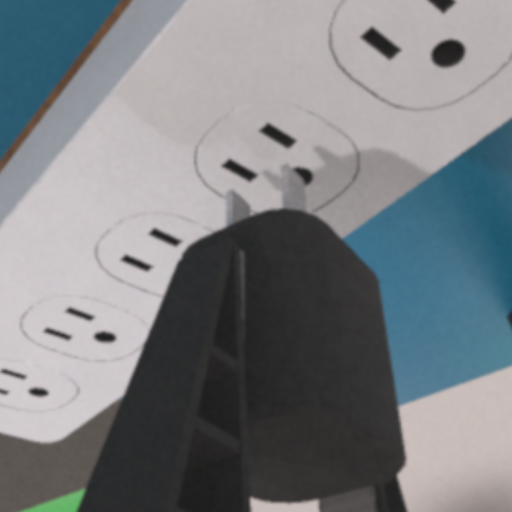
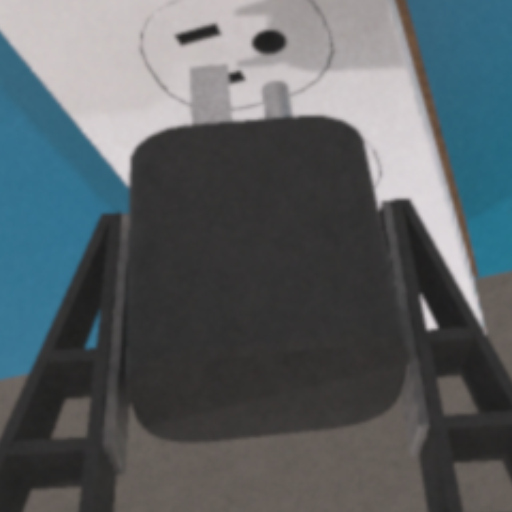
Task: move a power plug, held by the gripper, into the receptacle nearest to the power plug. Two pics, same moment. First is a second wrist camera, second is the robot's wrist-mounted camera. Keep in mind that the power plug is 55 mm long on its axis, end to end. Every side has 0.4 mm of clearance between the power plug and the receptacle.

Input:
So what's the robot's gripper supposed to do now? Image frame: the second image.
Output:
Twist the power plug 17° anticlockwise, as seen from its back end. Then slide it straight in.
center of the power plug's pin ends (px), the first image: [279, 198]
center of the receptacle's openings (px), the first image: [277, 164]
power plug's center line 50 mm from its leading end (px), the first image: [291, 436]
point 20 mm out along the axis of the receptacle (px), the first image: [279, 238]
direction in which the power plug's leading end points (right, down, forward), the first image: [-0.06, -0.78, 0.62]
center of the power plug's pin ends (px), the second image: [241, 90]
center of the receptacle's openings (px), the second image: [238, 50]
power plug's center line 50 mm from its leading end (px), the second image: [267, 365]
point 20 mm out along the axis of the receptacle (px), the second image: [242, 137]
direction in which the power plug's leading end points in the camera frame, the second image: [-0.11, -0.76, 0.64]
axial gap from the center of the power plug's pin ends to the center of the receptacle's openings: 9.6 mm
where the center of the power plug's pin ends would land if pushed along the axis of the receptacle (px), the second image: [239, 50]
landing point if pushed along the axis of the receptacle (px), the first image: [278, 165]
